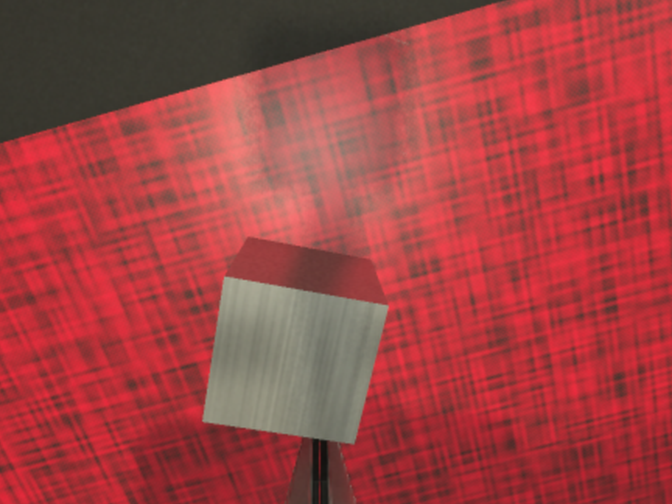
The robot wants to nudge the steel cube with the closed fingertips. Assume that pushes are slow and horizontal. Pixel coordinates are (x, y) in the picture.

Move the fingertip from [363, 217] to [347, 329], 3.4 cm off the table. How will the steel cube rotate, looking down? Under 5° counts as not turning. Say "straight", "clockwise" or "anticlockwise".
clockwise

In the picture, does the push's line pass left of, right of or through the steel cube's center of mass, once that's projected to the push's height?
Right of it

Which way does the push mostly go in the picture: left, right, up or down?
down
